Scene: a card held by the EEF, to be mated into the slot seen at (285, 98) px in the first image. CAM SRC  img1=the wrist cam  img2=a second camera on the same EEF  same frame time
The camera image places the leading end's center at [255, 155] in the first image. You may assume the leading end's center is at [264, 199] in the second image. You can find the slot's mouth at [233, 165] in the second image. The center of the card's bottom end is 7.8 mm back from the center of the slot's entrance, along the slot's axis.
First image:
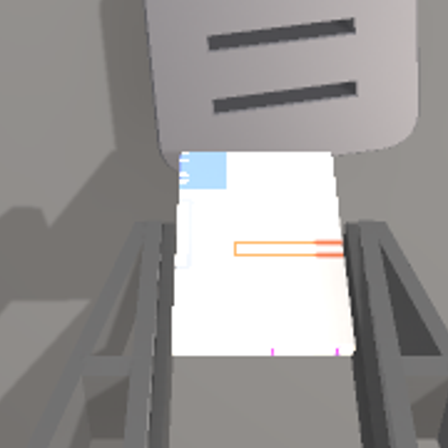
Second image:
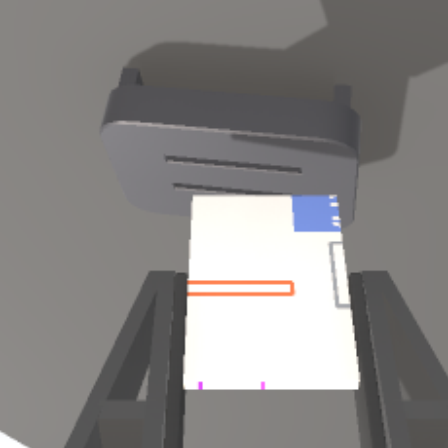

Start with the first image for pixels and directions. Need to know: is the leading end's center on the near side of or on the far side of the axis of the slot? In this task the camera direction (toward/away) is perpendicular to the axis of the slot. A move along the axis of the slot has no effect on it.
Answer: Far side
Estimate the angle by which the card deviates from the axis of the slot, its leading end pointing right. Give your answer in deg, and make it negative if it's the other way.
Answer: +12.3
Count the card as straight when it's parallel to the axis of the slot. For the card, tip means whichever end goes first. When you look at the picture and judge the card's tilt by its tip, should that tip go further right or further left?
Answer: The tip should go further left.
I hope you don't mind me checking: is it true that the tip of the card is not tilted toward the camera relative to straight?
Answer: No
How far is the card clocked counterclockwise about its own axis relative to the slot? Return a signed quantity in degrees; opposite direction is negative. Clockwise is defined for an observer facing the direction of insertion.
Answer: -3.0
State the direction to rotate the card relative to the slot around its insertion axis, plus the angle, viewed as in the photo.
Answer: counterclockwise, 3.0°
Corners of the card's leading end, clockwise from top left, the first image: [181, 150], [330, 150], [329, 159], [181, 159]
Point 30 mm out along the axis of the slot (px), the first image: [328, 205]
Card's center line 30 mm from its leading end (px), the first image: [262, 335]
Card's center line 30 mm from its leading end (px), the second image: [270, 371]
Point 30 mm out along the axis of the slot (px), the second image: [207, 343]
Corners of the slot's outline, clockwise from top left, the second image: [165, 156], [301, 168], [301, 174], [167, 162]
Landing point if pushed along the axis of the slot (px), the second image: [269, 156]
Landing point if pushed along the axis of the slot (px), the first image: [248, 129]
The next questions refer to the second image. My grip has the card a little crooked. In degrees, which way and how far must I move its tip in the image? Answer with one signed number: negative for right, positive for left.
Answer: -6.5°
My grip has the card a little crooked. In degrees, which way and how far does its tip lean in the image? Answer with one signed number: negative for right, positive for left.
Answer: 6.5°
